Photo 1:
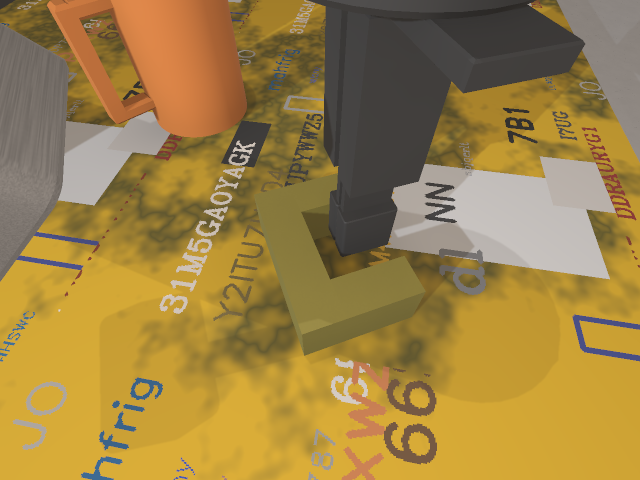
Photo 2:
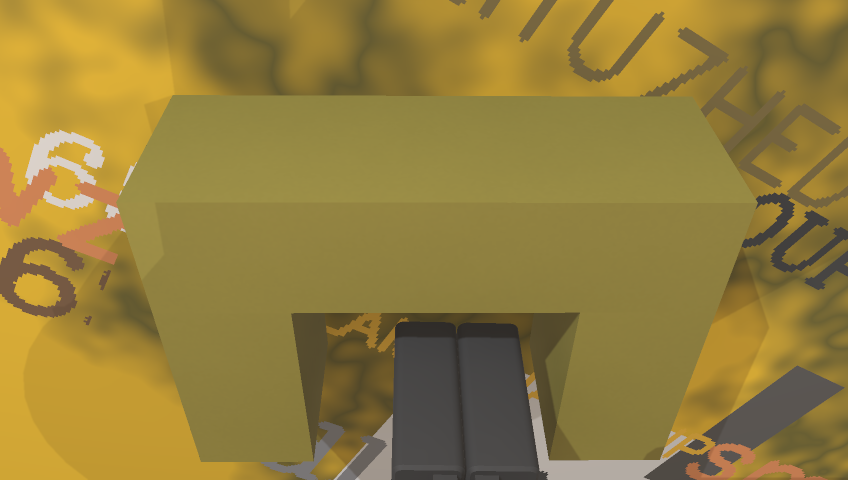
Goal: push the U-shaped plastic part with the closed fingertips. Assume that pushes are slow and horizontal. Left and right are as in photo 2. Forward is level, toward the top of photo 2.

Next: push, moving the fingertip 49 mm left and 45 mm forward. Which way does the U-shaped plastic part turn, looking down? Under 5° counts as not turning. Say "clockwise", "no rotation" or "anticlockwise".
clockwise

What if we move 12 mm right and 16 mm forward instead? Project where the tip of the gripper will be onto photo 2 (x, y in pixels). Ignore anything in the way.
(528, 308)

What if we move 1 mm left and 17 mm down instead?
(443, 302)

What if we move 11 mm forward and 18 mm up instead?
(458, 417)
